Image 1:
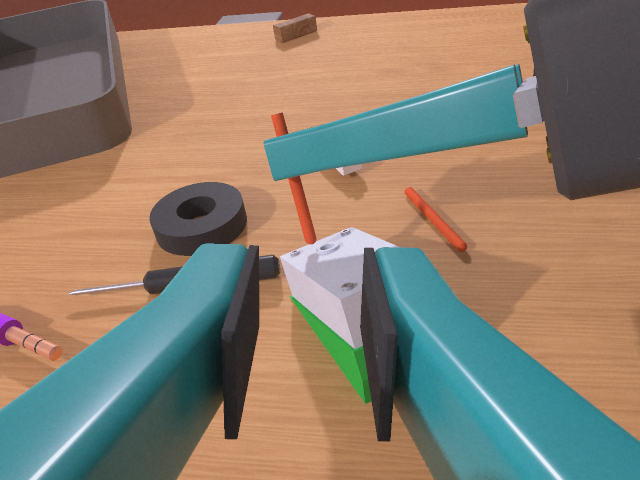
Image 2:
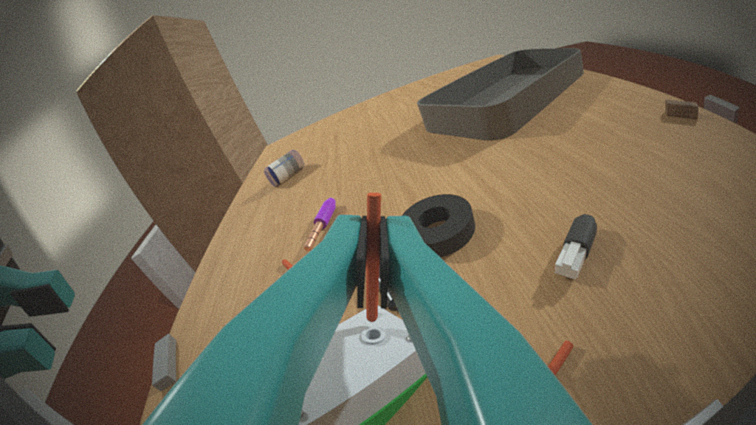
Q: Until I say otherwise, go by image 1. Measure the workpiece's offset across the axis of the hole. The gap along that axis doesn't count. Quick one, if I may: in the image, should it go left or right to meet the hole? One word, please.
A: right
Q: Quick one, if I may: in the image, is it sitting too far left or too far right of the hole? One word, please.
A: left
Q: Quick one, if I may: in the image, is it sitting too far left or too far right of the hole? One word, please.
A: left
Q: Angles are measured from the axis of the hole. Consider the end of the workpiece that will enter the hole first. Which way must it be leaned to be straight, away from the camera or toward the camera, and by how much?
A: Away from the camera, 7°
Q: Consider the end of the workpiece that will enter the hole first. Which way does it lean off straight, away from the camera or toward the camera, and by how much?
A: Toward the camera, 7°
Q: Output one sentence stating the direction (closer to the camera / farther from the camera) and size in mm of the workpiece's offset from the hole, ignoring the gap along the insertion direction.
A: The workpiece is 2.0 mm farther from the camera.
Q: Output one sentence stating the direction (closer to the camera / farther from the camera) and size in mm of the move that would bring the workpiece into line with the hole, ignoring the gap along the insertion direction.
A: Move it 2.0 mm closer to the camera.
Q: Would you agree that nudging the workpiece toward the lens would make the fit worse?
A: No
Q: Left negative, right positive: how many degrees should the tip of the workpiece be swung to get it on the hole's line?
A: 2°
